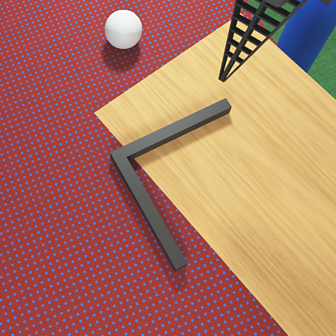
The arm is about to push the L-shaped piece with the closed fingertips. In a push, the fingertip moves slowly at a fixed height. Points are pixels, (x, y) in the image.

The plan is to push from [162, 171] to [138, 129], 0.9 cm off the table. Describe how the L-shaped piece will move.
It slides along with almost no turn.
